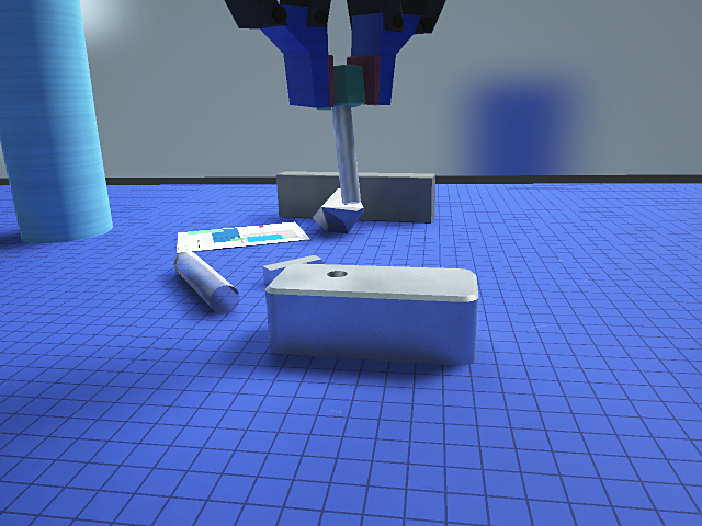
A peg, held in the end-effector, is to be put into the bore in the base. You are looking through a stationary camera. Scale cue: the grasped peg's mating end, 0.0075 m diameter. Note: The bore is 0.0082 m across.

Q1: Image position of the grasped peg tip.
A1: (351, 203)

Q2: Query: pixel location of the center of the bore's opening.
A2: (337, 274)

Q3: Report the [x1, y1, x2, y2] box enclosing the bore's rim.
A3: [326, 270, 347, 277]

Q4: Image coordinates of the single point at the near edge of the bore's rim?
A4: (337, 277)

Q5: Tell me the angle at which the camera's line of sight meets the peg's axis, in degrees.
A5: 86

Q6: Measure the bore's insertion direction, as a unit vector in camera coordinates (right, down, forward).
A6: [0.03, 0.95, 0.30]

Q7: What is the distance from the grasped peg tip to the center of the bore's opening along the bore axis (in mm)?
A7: 25.7

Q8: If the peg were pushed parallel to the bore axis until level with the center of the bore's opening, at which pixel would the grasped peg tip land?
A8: (353, 265)

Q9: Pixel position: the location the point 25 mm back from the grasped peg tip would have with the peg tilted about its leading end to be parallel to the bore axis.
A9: (349, 138)

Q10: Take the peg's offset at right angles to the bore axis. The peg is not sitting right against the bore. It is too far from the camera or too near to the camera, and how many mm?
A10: Too far from the camera, by 9.8 mm.

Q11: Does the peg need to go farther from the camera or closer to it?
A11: Closer to the camera, by 9.8 mm.

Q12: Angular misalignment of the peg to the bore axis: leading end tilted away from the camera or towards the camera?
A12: towards

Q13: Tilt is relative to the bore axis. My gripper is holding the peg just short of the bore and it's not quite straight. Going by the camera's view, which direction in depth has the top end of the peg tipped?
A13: Away from the camera

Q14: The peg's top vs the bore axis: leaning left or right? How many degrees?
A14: 5° left

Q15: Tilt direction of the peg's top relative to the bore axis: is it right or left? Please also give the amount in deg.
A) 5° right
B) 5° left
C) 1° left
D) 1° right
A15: B

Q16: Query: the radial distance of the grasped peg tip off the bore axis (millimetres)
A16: 11.8
